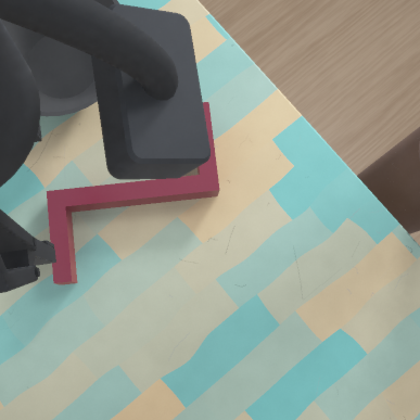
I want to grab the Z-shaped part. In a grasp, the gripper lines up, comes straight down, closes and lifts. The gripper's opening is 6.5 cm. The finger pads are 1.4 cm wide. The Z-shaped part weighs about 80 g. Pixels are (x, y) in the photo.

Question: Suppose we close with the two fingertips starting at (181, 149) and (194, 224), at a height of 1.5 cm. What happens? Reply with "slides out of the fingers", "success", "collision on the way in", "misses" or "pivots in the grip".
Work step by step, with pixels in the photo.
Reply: Way in: clear.
The fingers overlap it by 0.9 cm from their tips.
Width at the pads: 1.4 cm
Once gripped, the pads press on it head-on.
Weight: about 80 g
Center of mass: (134, 193), 4.5 cm horizontally from the middle of where it's gripped
The pads can hold that.
Answer: success
